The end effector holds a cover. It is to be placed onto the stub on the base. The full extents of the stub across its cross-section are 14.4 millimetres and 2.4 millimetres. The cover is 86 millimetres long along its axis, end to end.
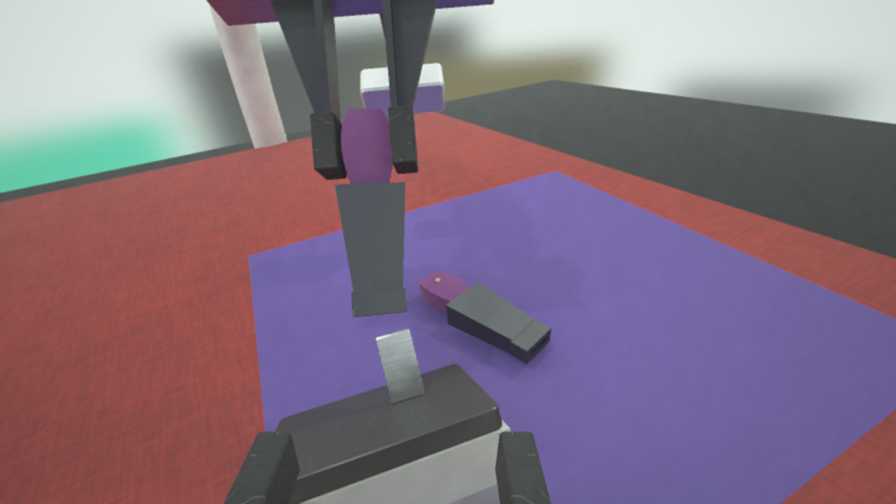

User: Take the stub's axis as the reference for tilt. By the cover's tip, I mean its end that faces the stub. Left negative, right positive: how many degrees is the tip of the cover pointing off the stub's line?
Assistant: -9.5°

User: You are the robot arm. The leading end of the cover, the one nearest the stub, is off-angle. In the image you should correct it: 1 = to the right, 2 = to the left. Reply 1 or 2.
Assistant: 1

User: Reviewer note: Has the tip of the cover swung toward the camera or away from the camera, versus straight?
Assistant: The tip has swung 4.4° toward the camera.

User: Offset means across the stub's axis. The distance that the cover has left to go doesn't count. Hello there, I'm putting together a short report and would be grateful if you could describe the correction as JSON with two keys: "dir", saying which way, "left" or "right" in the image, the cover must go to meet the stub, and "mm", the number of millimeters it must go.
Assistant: {"dir": "right", "mm": 3.0}

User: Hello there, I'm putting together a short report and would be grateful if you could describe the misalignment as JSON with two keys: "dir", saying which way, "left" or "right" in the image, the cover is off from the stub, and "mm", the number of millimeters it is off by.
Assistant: {"dir": "left", "mm": 3.0}

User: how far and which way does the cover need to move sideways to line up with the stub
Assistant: 3.0 mm right
